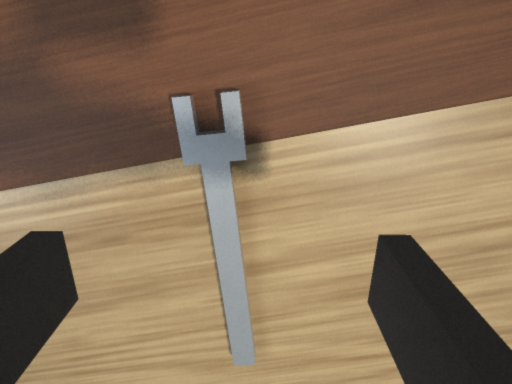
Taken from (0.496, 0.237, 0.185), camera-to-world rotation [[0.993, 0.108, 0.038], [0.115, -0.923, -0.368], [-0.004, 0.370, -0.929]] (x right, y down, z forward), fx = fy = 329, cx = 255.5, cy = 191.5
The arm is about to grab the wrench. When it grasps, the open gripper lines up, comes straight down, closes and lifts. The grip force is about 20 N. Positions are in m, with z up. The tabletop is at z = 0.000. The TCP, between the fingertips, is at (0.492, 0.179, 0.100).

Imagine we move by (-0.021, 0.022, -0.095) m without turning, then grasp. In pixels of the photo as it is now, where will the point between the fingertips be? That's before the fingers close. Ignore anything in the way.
(204, 126)

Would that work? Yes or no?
Yes

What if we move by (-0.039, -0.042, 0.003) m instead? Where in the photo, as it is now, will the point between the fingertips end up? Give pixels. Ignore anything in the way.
(96, 362)

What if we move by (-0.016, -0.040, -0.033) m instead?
(187, 294)

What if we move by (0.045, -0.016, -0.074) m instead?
(317, 217)

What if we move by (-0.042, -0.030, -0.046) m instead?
(136, 253)

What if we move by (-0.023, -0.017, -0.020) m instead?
(162, 265)

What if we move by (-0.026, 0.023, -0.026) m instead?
(159, 160)

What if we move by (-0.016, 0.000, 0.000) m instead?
(169, 259)
